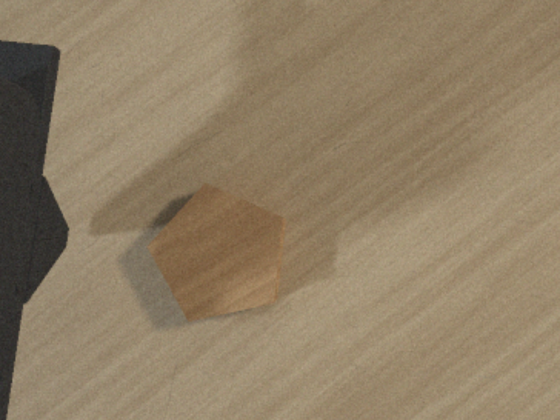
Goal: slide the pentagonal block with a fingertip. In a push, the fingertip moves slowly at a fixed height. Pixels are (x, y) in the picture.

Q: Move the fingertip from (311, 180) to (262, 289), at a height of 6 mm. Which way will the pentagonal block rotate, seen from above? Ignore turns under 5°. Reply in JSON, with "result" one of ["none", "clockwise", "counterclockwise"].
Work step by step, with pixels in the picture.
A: In the picture, it goes mostly down.
The center of mass is at (223, 253).
The push's line passes right of the center of mass.
Pushing down, right of the center of mass, turns it clockwise.
Answer: {"result": "clockwise"}
